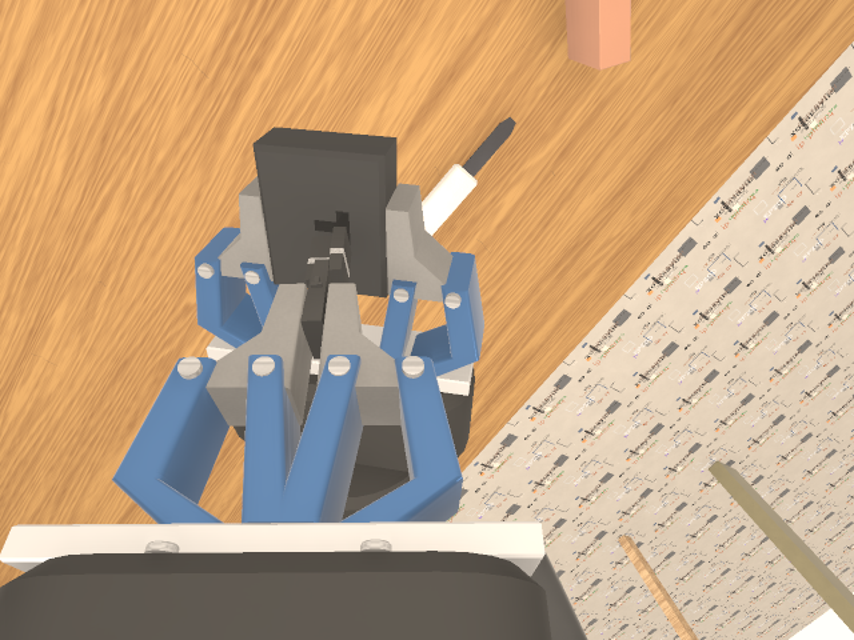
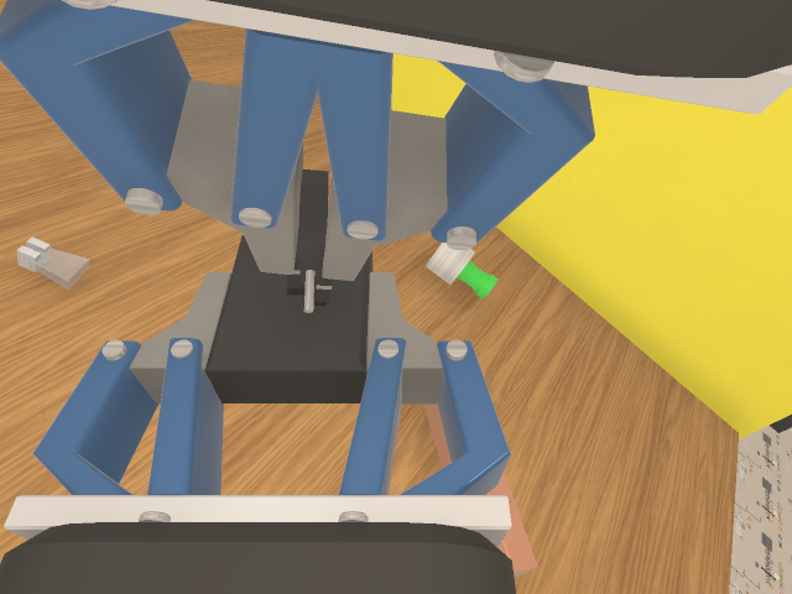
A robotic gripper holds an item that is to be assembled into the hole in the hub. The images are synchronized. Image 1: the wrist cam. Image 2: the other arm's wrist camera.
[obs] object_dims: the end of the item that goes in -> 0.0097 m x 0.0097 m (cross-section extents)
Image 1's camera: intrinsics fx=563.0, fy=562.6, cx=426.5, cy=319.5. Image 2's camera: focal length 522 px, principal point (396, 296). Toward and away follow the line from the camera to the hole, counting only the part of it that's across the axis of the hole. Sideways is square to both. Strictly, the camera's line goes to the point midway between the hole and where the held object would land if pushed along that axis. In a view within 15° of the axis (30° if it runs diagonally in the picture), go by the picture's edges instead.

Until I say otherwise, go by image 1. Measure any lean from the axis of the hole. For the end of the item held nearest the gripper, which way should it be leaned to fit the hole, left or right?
left
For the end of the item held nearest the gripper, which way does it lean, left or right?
right
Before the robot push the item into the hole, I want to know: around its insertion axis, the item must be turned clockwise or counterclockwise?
Clockwise
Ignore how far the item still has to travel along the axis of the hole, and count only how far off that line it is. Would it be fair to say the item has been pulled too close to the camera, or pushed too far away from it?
pushed
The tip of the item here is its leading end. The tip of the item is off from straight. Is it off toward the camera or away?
toward
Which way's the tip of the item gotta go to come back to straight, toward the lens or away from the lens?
Away
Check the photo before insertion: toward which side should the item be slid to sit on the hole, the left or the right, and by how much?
The left, 1.6 mm
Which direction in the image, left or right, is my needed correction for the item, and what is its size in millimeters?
Left, 1.6 mm
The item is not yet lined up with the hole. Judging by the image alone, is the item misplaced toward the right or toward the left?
Toward the right
